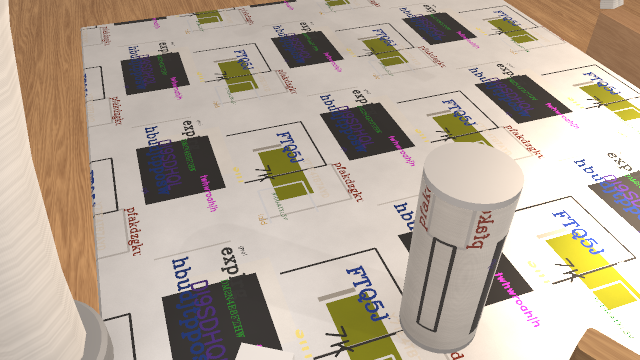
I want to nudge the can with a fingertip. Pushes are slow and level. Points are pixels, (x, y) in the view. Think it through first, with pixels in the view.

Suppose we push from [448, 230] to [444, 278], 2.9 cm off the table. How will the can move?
Center of mass: [453, 254]
The push is 2.9 cm up, and the edge of the base is 2.6 cm past the center of mass.
Tipping takes table friction over about 0.9, and most tables have less.
Answer: It slides along, and stays upright.
